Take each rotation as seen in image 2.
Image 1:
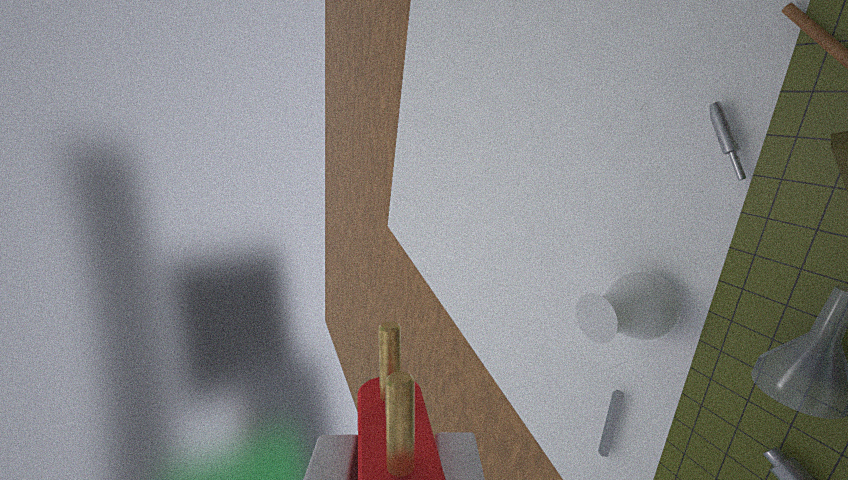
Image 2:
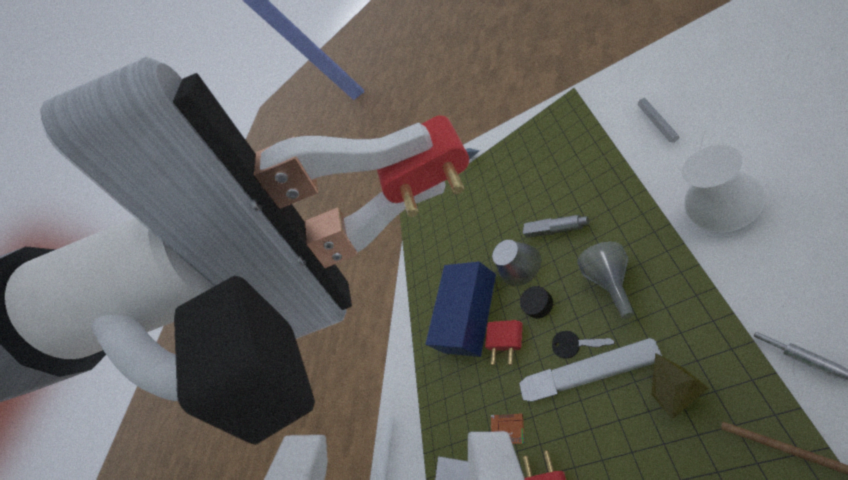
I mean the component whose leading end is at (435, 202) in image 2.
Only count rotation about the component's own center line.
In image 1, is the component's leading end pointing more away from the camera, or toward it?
Toward
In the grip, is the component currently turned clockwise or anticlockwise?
Anticlockwise
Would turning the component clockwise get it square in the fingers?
Yes
